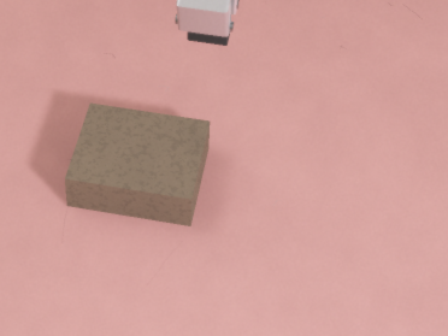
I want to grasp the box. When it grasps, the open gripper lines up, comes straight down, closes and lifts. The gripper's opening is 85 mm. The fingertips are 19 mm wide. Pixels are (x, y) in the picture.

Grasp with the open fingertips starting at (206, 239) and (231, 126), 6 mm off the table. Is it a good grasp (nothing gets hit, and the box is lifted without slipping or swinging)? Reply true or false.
false
